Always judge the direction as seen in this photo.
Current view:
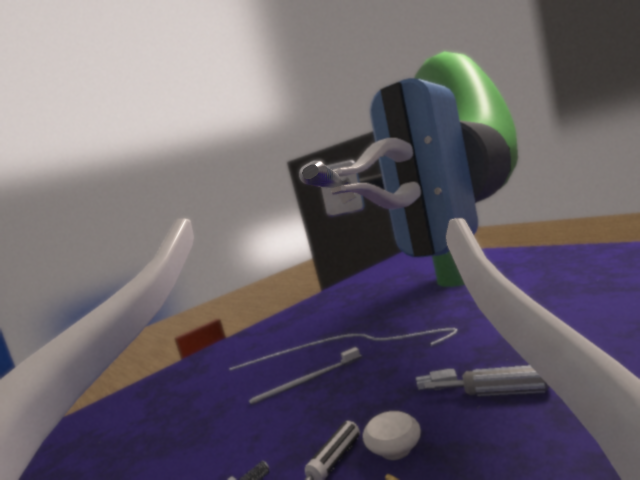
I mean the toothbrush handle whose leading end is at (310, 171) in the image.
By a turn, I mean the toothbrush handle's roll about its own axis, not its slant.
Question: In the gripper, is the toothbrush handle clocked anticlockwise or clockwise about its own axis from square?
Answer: Anticlockwise
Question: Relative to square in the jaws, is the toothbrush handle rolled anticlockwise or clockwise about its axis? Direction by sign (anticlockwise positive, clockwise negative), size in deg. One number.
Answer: +16.0
